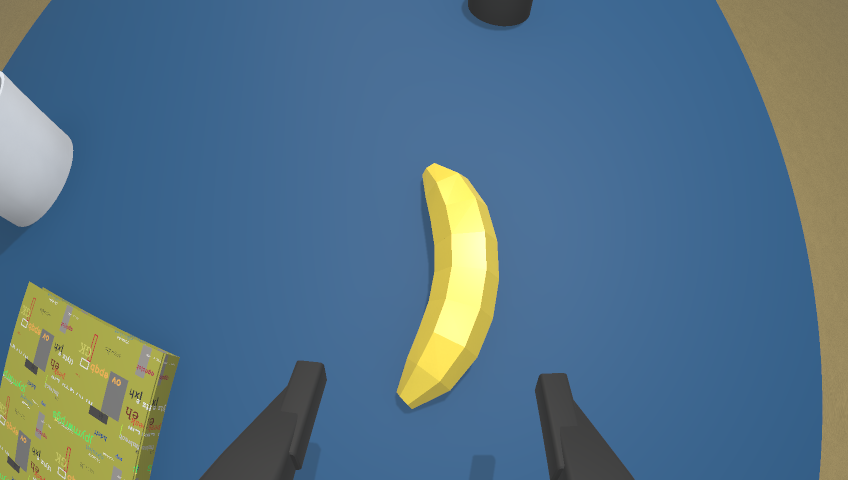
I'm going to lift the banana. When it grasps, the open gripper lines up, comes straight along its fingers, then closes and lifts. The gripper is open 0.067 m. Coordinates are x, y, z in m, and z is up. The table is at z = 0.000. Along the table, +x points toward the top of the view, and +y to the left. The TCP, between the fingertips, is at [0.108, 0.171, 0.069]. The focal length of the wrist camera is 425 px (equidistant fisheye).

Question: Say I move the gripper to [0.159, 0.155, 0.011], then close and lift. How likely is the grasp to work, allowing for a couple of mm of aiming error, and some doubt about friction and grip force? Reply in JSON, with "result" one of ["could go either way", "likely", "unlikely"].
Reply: {"result": "likely"}

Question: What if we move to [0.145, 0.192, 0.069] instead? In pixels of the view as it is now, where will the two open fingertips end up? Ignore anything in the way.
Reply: [273, 262] and [467, 272]

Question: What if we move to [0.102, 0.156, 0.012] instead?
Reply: [388, 393] and [537, 398]

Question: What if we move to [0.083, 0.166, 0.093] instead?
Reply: [319, 459] and [577, 467]

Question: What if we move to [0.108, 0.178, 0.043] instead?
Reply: [322, 375] and [500, 385]

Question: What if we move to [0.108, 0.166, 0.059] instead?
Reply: [347, 372] and [544, 380]

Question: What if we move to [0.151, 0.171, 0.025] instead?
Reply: [354, 280] and [506, 287]

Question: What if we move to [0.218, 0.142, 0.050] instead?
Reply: [418, 118] and [564, 128]

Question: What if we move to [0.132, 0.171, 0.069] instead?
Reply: [329, 298] and [532, 307]
